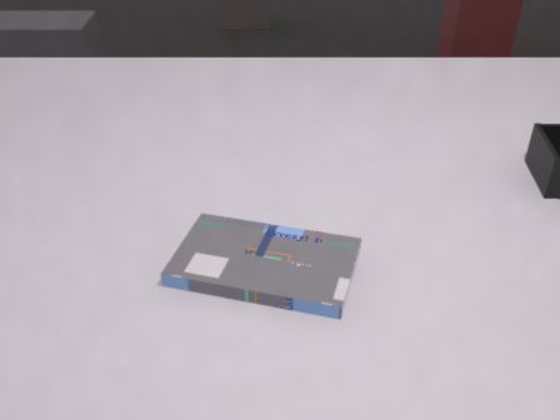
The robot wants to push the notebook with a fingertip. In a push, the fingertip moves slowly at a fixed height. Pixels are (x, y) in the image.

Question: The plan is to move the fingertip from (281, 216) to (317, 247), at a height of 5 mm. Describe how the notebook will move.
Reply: It slides, and turns clockwise by about 15° (seen from above).
